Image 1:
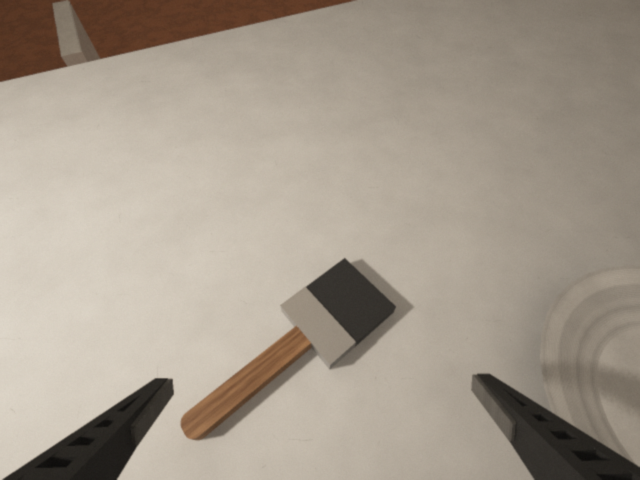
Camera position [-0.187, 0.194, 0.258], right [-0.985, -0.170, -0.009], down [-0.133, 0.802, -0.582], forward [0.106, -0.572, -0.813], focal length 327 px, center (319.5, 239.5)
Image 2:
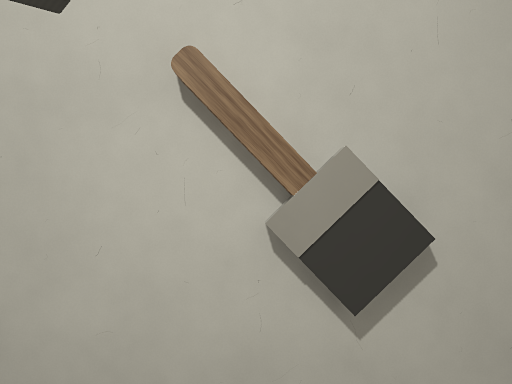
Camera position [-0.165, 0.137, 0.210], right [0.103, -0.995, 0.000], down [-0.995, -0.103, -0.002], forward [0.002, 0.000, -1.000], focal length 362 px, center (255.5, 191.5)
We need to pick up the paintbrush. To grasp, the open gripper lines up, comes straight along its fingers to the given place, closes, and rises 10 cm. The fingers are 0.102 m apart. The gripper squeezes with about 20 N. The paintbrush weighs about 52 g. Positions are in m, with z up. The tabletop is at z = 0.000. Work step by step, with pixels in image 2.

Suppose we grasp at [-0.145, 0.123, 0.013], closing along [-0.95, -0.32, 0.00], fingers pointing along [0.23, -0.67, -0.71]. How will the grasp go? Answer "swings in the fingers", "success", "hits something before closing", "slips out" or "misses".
Open fingertips: [263, 68] and [305, 251]
Their height above the table: 0.013 m
Way in: a finger hits the paintbrush at [298, 257].
Answer: hits something before closing
